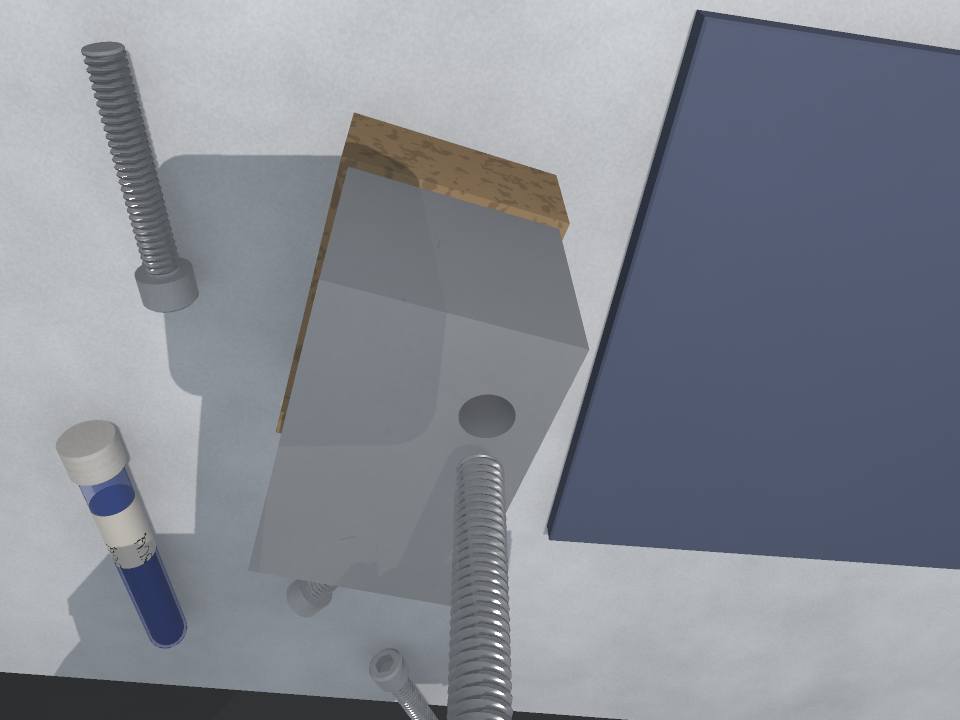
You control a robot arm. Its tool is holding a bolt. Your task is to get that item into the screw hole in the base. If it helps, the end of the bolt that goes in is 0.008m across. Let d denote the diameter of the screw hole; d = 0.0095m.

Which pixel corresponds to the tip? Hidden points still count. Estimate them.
(479, 470)
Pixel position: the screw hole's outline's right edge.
(515, 415)
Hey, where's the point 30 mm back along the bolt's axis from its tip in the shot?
(479, 631)
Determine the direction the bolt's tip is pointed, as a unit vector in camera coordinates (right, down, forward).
[0.00, -0.58, 0.82]
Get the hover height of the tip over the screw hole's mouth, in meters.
0.0072 m
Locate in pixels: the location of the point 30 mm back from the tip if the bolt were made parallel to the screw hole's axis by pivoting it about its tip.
(487, 634)
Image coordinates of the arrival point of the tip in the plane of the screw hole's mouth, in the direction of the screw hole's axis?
(478, 439)
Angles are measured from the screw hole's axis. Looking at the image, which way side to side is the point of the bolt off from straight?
Right
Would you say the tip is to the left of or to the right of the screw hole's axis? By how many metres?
Left, 0.0016 m
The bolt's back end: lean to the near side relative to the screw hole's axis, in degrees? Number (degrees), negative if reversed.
2
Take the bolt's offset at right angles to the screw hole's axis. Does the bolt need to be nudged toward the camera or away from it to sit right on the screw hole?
Toward it
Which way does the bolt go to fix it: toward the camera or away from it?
Toward the camera, 5.0 mm.
